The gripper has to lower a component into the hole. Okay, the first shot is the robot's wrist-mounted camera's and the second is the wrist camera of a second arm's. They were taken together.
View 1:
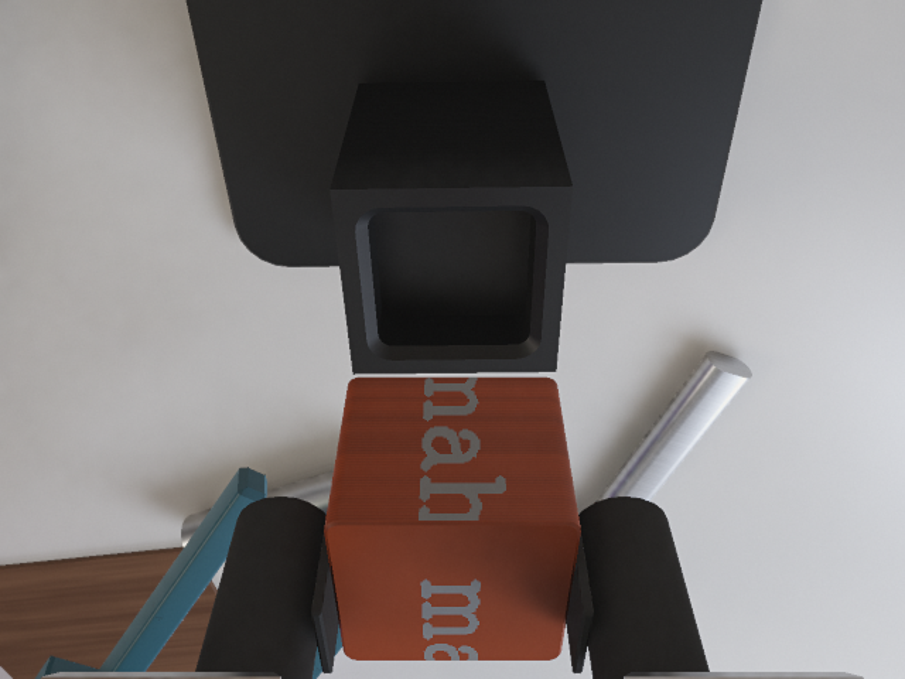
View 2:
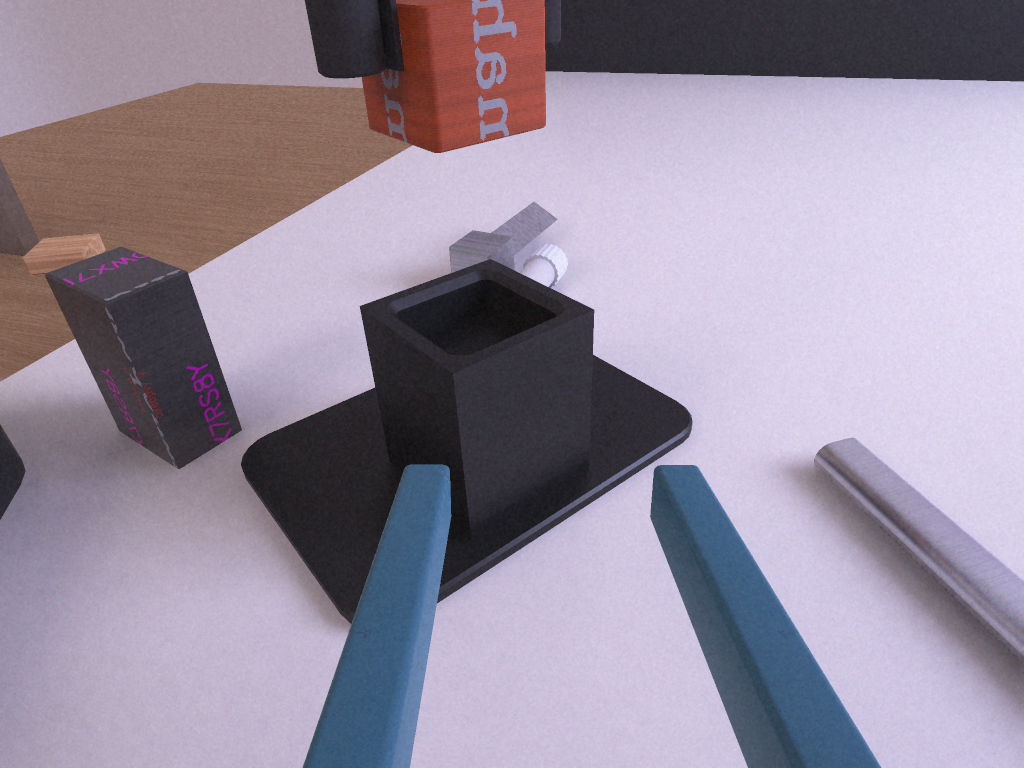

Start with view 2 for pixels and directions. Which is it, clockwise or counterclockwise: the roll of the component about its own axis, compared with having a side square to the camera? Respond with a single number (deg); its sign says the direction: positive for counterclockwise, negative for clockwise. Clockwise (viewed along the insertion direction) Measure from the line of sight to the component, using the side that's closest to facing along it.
+33
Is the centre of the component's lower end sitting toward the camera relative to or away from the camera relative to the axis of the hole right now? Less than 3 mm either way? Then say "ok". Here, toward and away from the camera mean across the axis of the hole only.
ok
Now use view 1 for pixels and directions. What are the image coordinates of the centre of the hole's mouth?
[452, 288]
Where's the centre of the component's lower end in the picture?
[452, 449]
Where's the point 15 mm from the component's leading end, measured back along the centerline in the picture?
[452, 537]
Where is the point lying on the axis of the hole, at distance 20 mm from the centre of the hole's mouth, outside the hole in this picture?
[453, 358]
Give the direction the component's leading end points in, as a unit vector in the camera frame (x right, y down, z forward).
[0.00, -0.62, 0.79]
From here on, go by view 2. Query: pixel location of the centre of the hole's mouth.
[474, 307]
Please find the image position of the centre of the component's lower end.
[456, 128]
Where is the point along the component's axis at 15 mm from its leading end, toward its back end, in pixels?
[449, 47]
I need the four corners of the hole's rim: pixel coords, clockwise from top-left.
[390, 306], [486, 270], [561, 309], [459, 353]
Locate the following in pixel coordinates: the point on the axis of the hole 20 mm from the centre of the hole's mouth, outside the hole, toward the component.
[468, 228]
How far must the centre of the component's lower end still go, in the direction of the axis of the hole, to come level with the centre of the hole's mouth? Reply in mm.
41.3 mm
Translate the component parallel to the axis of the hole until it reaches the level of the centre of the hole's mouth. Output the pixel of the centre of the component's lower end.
[471, 306]
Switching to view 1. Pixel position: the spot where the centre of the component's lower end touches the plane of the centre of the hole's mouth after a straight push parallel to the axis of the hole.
[452, 283]
